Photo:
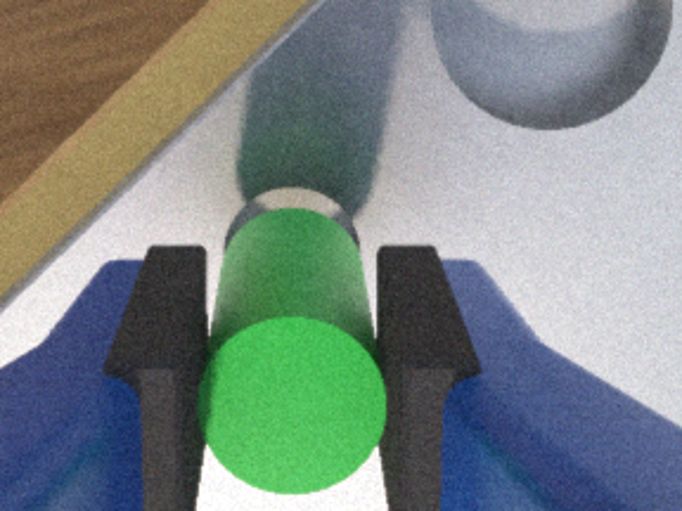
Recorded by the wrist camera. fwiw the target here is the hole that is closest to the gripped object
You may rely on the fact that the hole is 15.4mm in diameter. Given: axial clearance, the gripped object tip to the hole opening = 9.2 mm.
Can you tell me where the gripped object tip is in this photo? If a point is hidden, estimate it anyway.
[292, 277]
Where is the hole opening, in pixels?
[291, 254]
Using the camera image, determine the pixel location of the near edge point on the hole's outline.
[291, 187]
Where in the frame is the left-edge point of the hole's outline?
[223, 254]
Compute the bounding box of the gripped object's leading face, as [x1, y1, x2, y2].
[221, 208, 363, 345]
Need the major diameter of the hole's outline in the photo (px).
137
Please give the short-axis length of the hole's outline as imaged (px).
132
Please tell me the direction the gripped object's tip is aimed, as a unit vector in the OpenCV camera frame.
[0.00, -0.20, 0.98]
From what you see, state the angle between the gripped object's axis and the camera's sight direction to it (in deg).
16.0
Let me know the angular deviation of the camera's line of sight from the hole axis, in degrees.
15.1
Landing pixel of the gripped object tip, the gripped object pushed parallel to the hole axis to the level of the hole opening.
[292, 254]
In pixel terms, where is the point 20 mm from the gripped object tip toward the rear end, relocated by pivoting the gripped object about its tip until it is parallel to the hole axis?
[292, 337]
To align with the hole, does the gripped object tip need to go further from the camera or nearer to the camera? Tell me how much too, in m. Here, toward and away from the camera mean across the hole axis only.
0.0000 m
